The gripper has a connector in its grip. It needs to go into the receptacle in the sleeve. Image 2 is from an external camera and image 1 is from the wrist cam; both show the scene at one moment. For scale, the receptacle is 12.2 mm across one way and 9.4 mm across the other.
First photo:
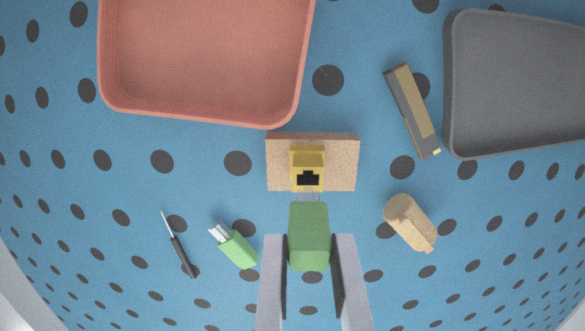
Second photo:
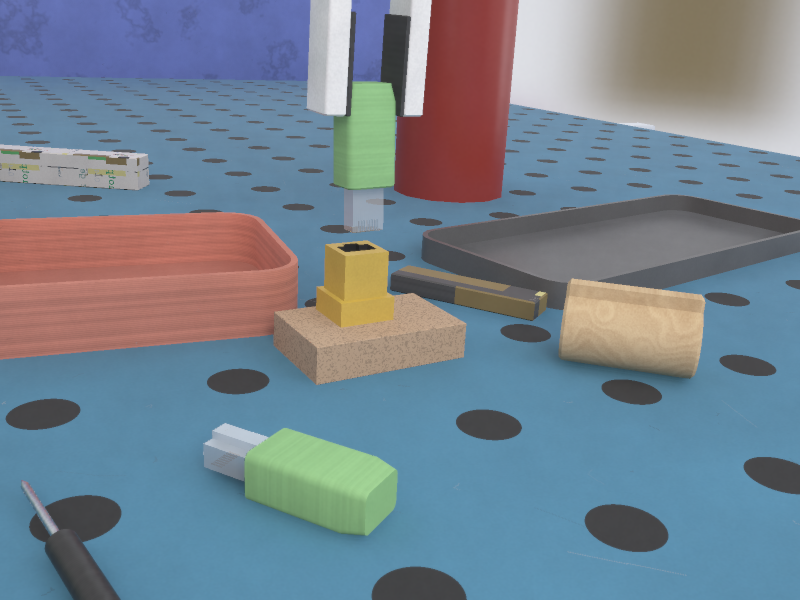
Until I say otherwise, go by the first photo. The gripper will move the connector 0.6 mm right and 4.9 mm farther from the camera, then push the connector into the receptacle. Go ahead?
Not yet. That move goes the wrong way. Shift the connector 0.6 mm right and 4.9 mm closer to the camera. Then slide it straight in.

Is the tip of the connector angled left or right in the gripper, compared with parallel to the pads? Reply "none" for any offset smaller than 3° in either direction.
none
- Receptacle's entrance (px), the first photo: [307, 179]
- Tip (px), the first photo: [307, 195]
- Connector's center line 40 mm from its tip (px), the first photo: [308, 246]
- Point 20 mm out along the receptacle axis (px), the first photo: [309, 201]
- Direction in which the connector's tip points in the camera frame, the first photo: [0.03, -0.44, 0.90]
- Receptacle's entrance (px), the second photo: [356, 247]
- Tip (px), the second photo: [363, 229]
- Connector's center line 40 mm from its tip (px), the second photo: [364, 109]
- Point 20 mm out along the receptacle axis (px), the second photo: [358, 191]
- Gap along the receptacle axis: 7.7 mm
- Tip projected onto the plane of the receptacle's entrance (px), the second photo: [362, 251]
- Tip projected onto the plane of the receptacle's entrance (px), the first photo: [307, 187]

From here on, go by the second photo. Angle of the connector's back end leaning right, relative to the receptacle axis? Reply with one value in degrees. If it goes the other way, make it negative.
-2

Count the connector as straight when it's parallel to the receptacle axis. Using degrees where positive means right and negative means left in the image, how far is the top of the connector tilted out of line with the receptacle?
-2°
